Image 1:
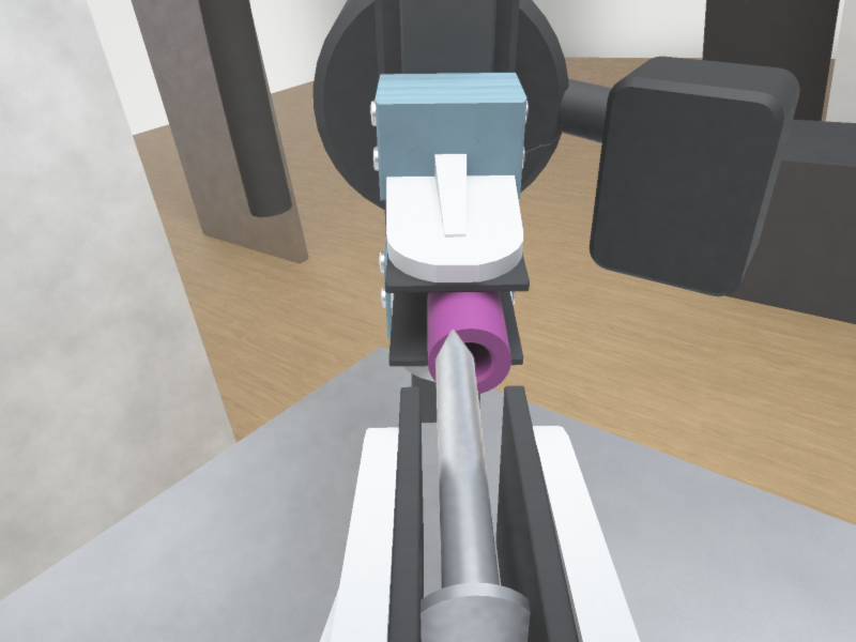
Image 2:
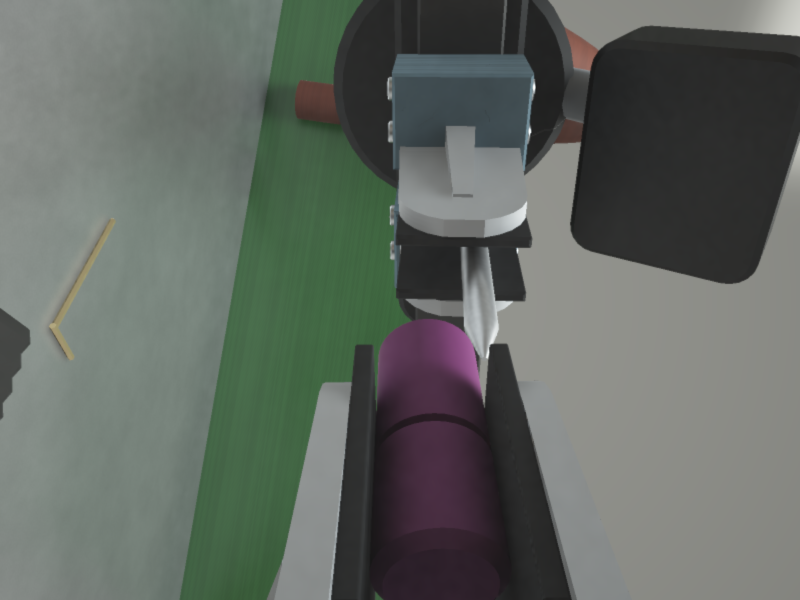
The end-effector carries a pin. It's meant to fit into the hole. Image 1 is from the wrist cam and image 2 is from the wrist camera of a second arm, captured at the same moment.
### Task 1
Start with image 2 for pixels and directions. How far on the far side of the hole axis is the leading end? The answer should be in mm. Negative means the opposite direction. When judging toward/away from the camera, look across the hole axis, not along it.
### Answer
3.3
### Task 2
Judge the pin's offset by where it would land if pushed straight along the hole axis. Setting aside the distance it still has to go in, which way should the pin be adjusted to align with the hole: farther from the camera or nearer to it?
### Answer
Nearer
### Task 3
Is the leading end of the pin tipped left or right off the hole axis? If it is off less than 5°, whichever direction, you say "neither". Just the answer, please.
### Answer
neither
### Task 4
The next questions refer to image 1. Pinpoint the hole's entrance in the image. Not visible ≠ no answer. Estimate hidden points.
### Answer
[469, 363]
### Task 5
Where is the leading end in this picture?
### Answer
[452, 332]
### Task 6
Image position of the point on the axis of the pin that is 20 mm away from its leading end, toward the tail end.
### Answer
[460, 442]
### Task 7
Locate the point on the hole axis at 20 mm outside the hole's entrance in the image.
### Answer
[480, 478]
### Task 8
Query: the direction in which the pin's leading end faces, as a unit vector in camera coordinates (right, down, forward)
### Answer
[-0.01, -0.50, 0.86]
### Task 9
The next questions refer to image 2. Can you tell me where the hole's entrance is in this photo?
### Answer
[426, 359]
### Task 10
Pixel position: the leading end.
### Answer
[484, 359]
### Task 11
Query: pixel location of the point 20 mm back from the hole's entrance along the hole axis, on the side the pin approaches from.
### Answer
[421, 271]
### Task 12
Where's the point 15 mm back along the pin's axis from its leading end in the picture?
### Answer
[478, 292]
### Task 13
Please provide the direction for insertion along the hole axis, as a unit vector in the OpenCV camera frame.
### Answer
[0.00, 0.53, -0.85]
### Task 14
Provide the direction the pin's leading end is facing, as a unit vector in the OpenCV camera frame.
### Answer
[-0.05, 0.53, -0.85]
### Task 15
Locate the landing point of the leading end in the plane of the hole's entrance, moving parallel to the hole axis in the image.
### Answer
[487, 375]
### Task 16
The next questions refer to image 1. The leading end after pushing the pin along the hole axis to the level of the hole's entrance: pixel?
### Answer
[451, 318]
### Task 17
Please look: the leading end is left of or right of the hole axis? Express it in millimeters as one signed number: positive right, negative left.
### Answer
-1.8
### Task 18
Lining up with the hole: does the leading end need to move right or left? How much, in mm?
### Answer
right, 1.8 mm
